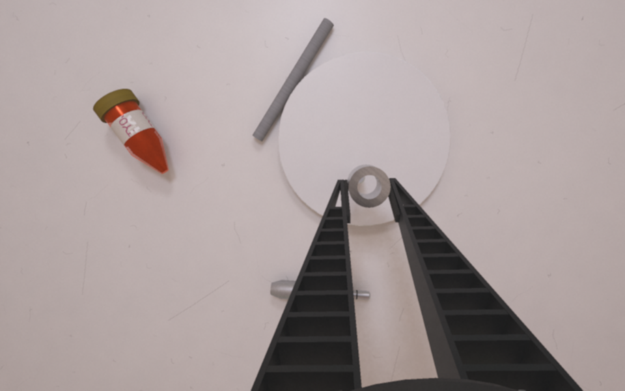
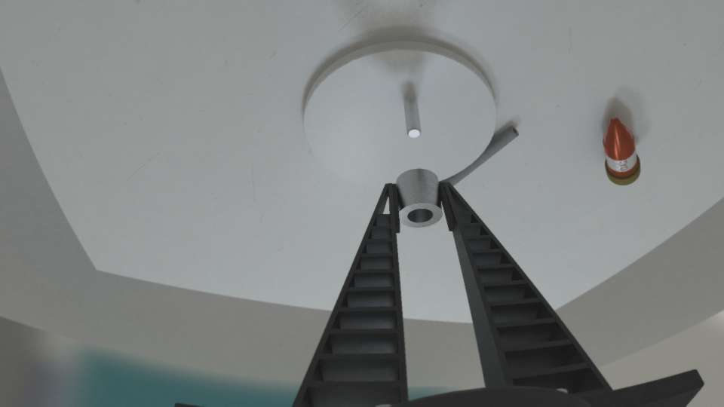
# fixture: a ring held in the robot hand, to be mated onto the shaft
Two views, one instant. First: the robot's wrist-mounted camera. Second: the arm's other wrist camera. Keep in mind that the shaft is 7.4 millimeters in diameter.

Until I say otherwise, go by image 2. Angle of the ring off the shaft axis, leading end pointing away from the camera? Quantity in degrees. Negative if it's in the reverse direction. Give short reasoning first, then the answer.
If it were straight, the ring would be seen about 52° from end-on
It's seen about 53° from end-on
Its rear end leans 53 - 52 = 1° farther from the camera, so its leading end points closer to the camera
Answer: -1
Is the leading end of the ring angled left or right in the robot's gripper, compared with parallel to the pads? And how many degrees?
0°
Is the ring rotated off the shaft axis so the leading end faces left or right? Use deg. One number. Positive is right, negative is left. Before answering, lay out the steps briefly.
Leading end at (417, 181)
10 mm back along its center line: (418, 199)
If it were straight, that would be at (418, 199)
The difference has a component of 0.0 px left
At about 2.24 px/mm, that's 0.0 / 2.24 = 0.0 mm
Its rear end leans asin(0.0 / 10) = 0° that way
Answer: 0
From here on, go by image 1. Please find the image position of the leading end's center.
(365, 183)
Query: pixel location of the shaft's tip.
(359, 177)
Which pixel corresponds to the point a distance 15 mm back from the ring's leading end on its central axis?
(368, 186)
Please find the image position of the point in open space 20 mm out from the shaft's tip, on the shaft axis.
(361, 181)
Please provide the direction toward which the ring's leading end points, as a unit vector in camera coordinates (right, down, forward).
[0.04, -0.14, 0.99]
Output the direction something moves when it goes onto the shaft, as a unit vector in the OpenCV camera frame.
[0.04, -0.14, 0.99]
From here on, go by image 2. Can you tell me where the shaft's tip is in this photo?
(414, 133)
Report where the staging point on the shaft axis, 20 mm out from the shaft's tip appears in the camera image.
(417, 163)
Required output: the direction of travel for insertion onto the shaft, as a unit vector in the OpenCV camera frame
[0.00, -0.82, 0.57]
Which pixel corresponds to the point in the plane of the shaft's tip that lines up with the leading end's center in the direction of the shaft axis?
(412, 133)
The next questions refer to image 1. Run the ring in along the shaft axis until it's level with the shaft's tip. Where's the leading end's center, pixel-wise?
(361, 177)
